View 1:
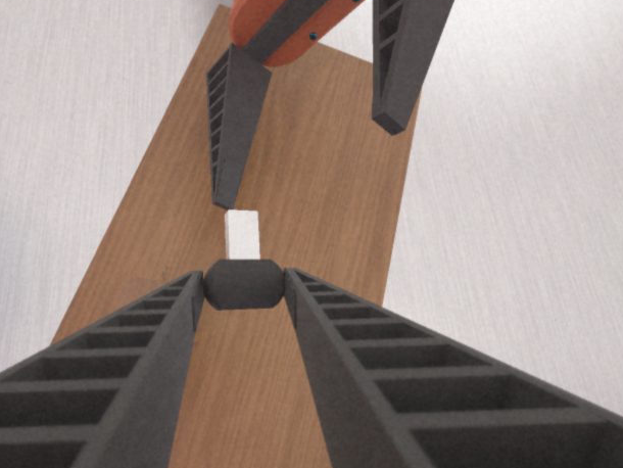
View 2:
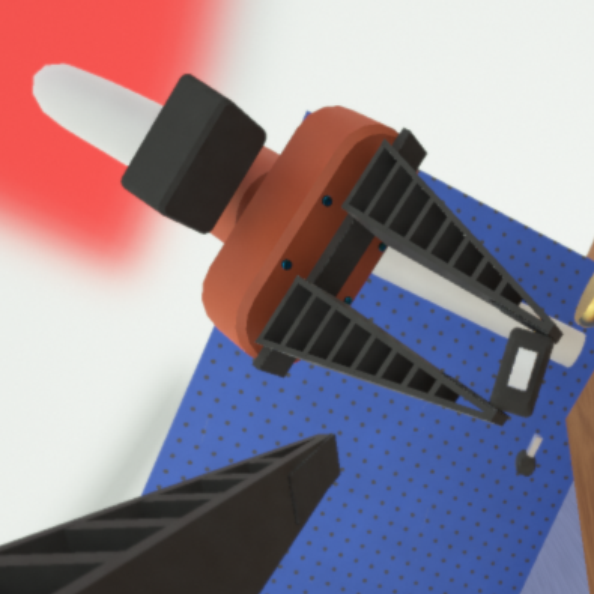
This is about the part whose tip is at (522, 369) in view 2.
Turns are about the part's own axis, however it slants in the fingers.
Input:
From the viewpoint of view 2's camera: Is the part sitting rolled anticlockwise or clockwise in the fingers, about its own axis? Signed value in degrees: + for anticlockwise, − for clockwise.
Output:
16.1

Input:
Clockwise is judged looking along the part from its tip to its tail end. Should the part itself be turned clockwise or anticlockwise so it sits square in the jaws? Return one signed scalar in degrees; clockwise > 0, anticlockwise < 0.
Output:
16.1

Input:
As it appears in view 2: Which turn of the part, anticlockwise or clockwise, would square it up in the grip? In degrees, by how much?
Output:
clockwise, 16.1 degrees
